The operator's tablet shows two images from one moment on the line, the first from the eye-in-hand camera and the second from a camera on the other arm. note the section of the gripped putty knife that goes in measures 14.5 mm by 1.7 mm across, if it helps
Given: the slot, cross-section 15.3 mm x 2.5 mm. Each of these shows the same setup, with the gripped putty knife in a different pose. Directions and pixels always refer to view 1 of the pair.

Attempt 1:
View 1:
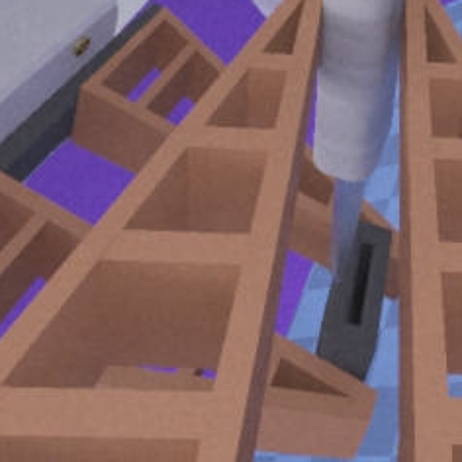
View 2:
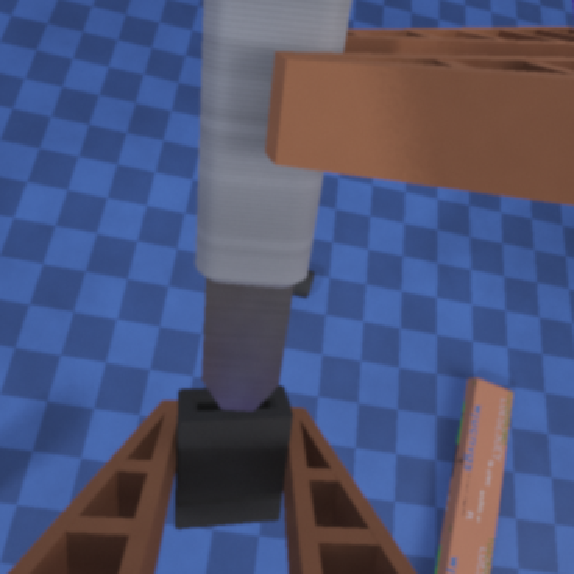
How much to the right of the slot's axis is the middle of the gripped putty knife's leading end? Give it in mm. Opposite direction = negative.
-4
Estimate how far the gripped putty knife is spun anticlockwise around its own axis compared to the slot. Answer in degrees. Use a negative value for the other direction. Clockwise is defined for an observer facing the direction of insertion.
-9
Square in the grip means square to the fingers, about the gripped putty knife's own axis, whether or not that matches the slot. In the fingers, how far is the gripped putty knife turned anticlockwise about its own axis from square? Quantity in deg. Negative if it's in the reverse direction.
-16
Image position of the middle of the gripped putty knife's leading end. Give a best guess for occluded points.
(343, 265)
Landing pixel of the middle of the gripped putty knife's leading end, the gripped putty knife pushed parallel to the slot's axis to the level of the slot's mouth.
(341, 272)

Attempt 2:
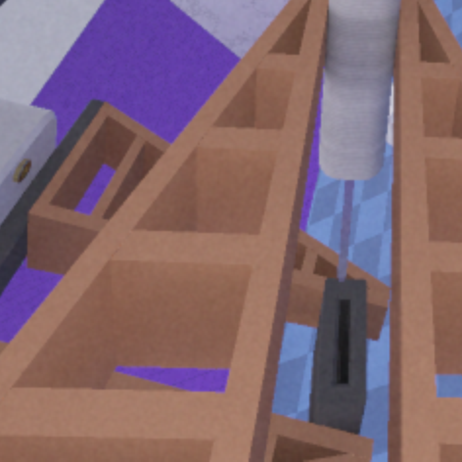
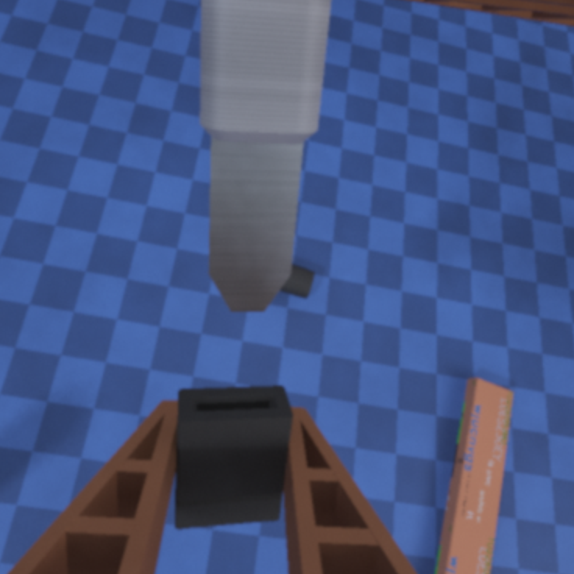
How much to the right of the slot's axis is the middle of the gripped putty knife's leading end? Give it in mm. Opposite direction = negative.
-3
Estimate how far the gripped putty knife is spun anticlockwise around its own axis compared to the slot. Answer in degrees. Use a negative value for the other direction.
-3
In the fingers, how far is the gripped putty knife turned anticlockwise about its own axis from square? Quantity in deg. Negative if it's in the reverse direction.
0
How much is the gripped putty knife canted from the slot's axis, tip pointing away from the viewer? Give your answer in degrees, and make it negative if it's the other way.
-1
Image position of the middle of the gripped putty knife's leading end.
(342, 265)
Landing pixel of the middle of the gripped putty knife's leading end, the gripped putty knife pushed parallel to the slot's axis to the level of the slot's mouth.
(329, 339)

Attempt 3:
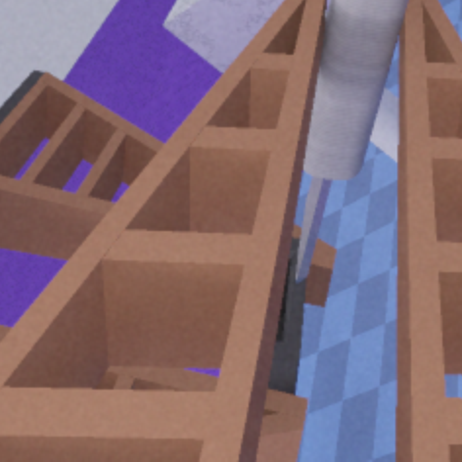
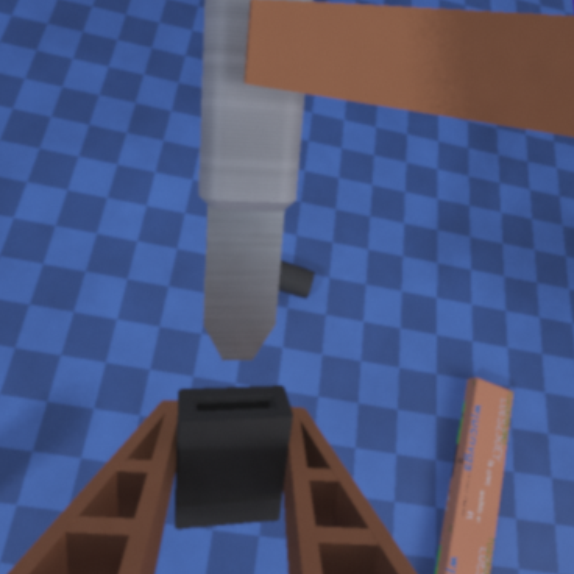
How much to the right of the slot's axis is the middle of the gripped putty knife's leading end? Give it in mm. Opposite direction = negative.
3
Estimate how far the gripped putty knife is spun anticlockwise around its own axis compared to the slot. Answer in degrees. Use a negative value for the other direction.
-1
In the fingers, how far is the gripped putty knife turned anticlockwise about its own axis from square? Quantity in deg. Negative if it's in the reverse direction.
3
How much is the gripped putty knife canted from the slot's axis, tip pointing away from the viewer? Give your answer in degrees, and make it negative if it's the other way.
0
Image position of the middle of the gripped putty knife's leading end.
(298, 266)
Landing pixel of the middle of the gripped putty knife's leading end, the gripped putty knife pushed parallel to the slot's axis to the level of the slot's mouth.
(295, 295)

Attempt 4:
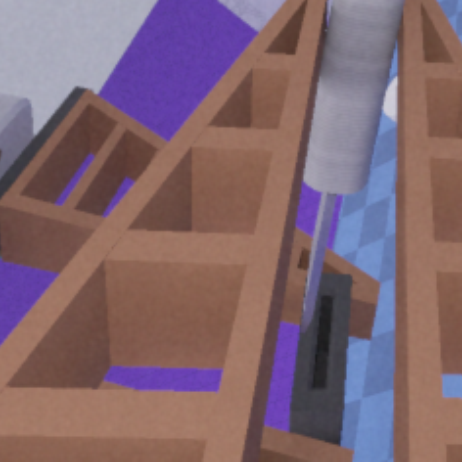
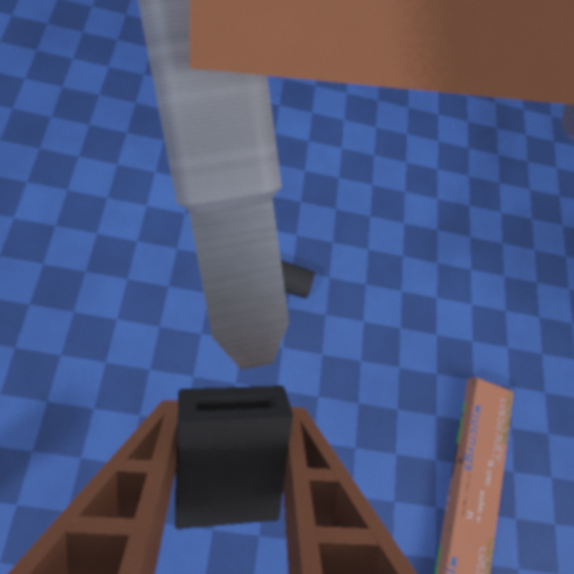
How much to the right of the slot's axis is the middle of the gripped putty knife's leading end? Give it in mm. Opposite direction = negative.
-4
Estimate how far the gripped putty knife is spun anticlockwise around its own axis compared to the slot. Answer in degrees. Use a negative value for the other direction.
0
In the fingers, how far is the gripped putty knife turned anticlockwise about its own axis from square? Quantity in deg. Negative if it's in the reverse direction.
1
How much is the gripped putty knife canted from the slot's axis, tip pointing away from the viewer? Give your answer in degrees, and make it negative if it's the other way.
-12
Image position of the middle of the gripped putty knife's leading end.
(304, 316)
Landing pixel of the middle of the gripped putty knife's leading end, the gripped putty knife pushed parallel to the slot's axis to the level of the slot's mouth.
(302, 355)

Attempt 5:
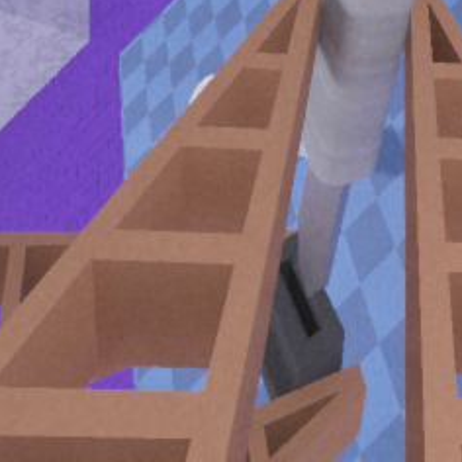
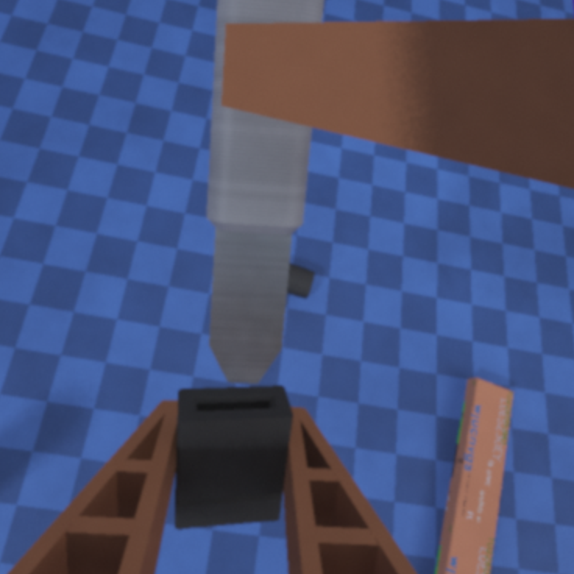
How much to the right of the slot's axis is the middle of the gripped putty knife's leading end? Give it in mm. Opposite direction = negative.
1
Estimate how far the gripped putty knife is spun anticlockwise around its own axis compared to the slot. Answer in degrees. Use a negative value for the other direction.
-7
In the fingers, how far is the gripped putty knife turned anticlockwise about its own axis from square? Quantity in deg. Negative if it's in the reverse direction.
25
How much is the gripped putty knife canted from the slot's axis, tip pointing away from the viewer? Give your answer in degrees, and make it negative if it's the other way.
-3
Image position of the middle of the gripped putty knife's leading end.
(305, 281)
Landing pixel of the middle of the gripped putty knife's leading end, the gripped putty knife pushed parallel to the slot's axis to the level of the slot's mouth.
(304, 297)

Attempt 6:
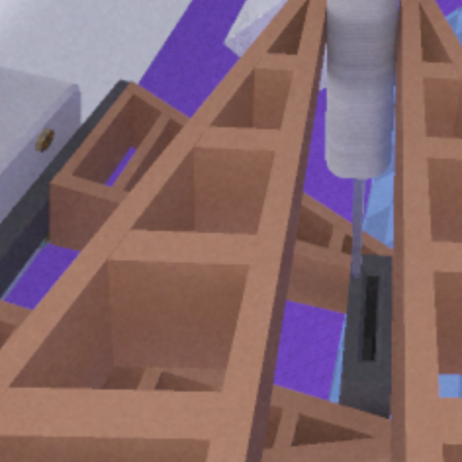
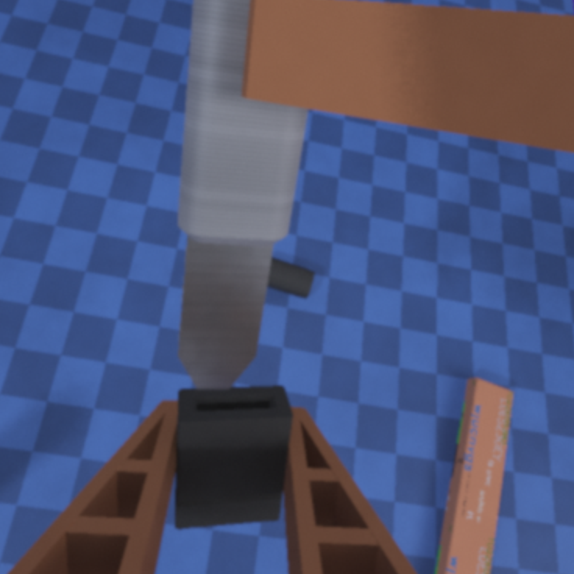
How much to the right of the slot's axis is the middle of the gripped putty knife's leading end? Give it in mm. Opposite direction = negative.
-4
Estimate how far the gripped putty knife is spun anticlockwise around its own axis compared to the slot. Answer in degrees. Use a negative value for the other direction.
1
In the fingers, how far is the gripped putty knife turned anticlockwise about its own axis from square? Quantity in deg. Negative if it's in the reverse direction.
0
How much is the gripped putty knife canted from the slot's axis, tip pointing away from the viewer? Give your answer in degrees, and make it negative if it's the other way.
2
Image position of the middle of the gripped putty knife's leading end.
(357, 261)
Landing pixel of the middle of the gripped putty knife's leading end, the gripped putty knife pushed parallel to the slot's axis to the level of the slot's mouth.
(355, 285)
